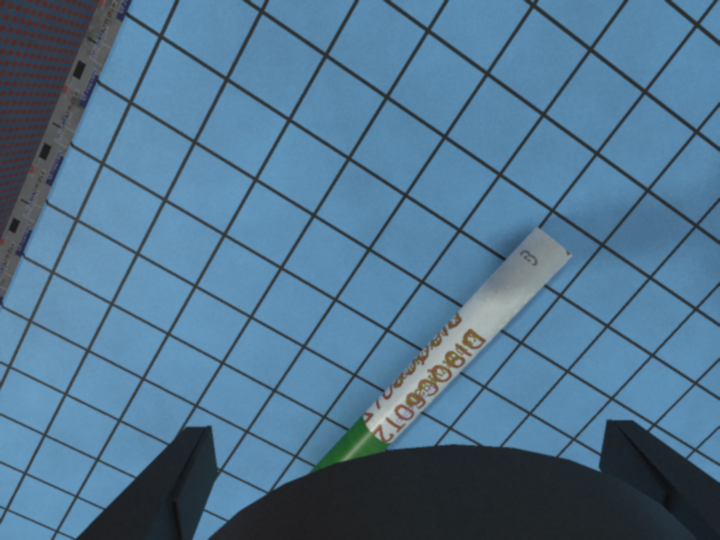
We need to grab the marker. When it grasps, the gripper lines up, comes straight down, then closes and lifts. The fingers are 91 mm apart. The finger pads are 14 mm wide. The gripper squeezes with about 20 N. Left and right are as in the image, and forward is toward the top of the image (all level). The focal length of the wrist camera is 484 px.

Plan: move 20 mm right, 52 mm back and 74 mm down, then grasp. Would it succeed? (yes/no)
yes

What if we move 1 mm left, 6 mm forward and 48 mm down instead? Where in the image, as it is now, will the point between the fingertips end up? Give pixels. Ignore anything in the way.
(390, 332)

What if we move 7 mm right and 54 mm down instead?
(415, 340)
